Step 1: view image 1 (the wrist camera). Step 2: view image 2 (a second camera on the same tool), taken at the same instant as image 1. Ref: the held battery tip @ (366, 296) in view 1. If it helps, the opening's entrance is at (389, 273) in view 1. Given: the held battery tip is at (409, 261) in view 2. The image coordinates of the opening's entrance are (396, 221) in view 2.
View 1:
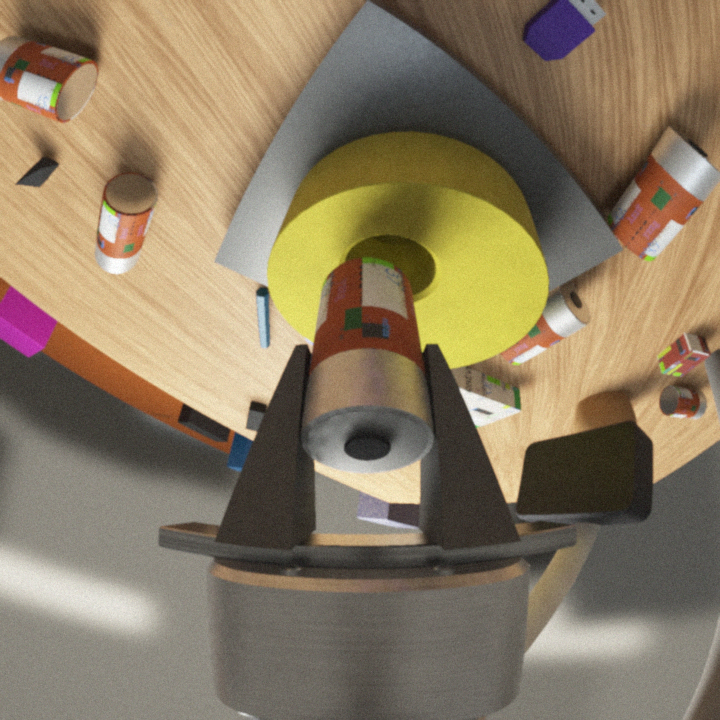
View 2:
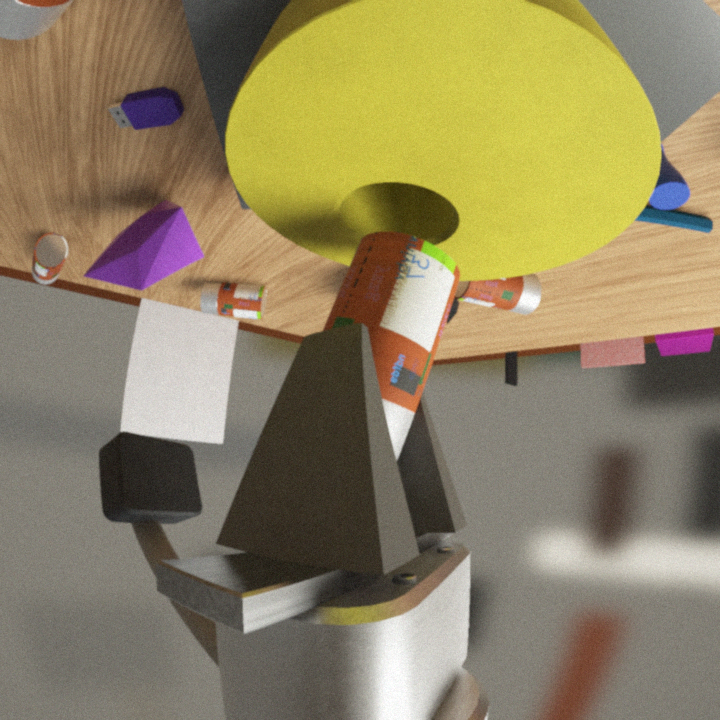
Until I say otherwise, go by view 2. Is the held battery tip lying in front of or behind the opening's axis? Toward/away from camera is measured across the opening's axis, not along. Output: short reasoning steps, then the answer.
View 2: tip at (409, 261), opening at (396, 221)
View 1: tip at (366, 296), opening at (389, 273)
Let g be the gap along the axis, d the offset away from view 2's camera, and s the offset to the right in view 2
s ≈ 4.8 mm
In view 2 it looks 12.4 mm out along the axis: 0.84 g + 0.54 d - 0.01 s = 12.4
In view 1 it looks -7.7 mm across the axis (right is positive): -0.92 d - 0.39 s = -7.7
Solving: g = 10.7 mm, d = 6.3 mm
=> behind
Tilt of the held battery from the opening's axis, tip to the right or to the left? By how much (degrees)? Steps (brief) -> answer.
Tip at (409, 261)
30 mm back along its center line: (376, 350)
If it were straight, that would be at (404, 355)
The difference has a component of 28.2 px to the left
At about 3.47 px/mm, that's 28.2 / 3.47 = 8.1 mm
Its tail end leans asin(8.1 / 30) = 16° that way, so its tip points to the right
=> 16° right
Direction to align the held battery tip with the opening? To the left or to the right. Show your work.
Tip at (409, 261), opening at (396, 221)
Gap along the axis ≈ 10.7 mm
Pushed straight in, it lands at (410, 232)
Its miss has a component of 15.1 px to the right
Scale that way ≈ 3.18 px/mm
Offset = 15.1 / 3.18 = 4.7 mm
=> left
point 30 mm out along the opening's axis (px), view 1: (383, 340)
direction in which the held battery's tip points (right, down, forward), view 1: [0.01, -0.72, 0.69]
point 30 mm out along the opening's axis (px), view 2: (390, 312)
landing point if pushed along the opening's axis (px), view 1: (369, 274)
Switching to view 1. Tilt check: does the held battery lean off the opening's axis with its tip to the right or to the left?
left
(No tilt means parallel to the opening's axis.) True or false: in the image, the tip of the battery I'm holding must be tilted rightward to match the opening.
True
